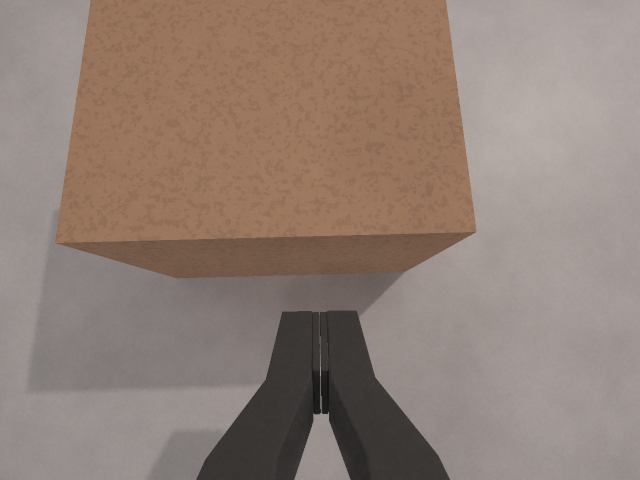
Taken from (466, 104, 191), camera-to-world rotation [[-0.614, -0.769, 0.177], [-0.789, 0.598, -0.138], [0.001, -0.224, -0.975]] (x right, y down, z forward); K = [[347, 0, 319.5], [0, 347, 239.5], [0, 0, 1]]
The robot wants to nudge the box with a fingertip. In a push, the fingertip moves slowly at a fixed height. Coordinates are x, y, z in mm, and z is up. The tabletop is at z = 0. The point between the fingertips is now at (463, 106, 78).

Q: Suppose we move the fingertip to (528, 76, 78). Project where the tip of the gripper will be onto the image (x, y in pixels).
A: (274, 131)

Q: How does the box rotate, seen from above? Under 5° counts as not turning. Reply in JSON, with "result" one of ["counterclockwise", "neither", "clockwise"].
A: {"result": "neither"}
